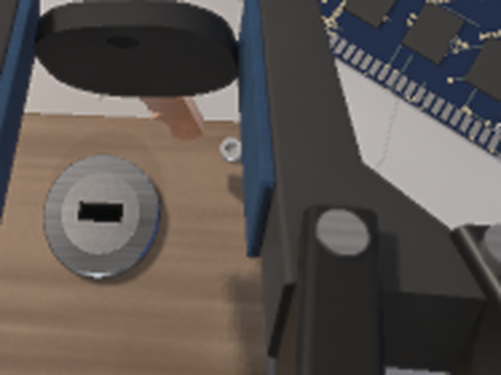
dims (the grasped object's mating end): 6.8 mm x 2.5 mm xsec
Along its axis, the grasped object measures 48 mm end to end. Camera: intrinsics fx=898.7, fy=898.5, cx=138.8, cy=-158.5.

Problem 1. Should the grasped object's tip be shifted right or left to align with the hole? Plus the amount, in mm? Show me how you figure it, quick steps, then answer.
Tip at (186, 132), hole at (100, 212)
Gap along the axis ≈ 8.5 mm
Pushed straight in, it lands at (187, 150)
Its miss has a component of 97.3 px right
Scale that way ≈ 6.02 px/mm
Offset = 97.3 / 6.02 = 16.2 mm
So: 16.2 mm left

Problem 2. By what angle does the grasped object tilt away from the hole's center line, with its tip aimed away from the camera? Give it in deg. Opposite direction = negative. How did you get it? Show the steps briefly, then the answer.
Tip at (186, 132)
30 mm back along its center line: (145, 65)
If it were straight, that would be at (180, 53)
The difference has a component of 3.5 px toward the camera
At about 6.92 px/mm, that's 3.5 / 6.92 = 0.5 mm
Its tail end leans asin(0.5 / 30) = 1° that way, so its tip points away from the camera
So: 1

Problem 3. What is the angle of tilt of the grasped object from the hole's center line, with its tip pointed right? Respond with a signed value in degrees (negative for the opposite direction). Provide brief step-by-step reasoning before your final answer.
Tip at (186, 132)
30 mm back along its center line: (145, 65)
If it were straight, that would be at (180, 53)
The difference has a component of 35.8 px left
At about 7.37 px/mm, that's 35.8 / 7.37 = 4.9 mm
Its tail end leans asin(4.9 / 30) = 9° that way, so its tip points right
So: 9

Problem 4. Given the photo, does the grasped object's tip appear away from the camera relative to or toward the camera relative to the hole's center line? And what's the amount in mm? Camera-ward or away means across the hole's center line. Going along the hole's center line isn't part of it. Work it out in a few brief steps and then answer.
Tip at (186, 132), hole at (100, 212)
Gap along the axis ≈ 8.5 mm
Pushed straight in, it lands at (187, 150)
Its miss has a component of 41.3 px away from the camera
Scale that way ≈ 6.1 px/mm
Offset = 41.3 / 6.1 = 6.8 mm
So: 6.8 mm away

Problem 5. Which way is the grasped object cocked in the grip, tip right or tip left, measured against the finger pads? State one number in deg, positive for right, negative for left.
15

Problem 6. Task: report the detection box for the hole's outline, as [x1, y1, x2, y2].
[77, 201, 123, 223]

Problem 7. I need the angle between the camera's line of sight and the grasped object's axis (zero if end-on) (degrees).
20

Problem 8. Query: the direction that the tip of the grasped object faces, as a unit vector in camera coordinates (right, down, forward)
[0.22, 0.56, 0.80]
